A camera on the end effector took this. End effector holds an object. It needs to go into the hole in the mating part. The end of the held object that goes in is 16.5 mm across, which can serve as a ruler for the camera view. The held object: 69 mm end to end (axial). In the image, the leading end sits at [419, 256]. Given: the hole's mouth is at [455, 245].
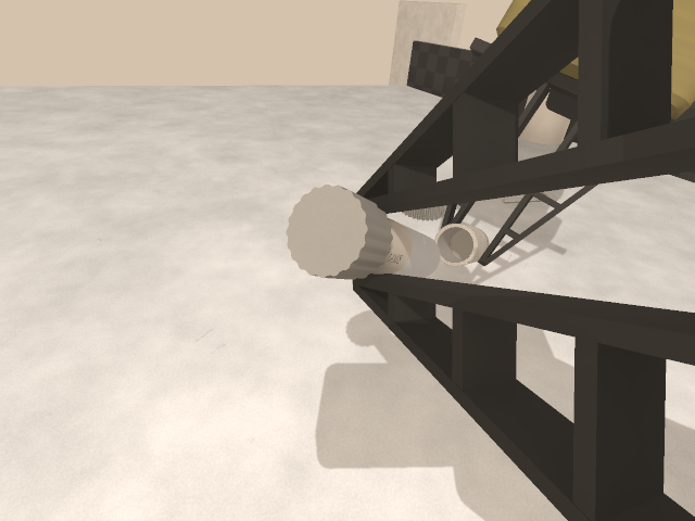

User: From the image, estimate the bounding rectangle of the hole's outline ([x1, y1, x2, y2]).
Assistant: [437, 227, 473, 262]
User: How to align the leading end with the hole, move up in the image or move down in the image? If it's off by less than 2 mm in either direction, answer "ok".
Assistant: Up
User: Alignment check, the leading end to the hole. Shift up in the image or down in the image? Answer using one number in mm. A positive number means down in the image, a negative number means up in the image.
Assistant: -4
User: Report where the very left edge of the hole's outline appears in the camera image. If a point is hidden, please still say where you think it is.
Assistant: [437, 244]
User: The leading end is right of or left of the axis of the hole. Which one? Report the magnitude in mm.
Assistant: Left, 2 mm
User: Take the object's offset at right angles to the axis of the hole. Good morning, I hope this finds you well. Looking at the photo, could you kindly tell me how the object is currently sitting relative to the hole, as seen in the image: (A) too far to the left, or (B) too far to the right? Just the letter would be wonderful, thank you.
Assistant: A
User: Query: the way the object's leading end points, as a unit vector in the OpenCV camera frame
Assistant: [0.47, 0.08, 0.88]
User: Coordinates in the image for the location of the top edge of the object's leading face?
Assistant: [419, 236]
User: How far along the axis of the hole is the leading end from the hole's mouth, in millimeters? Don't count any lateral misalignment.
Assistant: Can't tell exactly from nearly end-on: about 46 to 66 mm. A side view would settle it.
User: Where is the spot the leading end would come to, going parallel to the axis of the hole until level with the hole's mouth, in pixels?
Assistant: [450, 253]
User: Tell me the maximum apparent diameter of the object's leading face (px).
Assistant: 39 px
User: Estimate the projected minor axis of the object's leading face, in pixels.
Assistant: 38 px
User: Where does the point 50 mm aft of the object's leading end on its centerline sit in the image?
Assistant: [362, 240]
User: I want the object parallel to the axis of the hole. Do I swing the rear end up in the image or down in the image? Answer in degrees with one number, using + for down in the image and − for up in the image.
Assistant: 6
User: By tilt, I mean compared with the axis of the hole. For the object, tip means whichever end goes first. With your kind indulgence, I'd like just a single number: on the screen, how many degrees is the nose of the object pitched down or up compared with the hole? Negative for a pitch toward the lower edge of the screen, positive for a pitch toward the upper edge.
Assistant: -6°
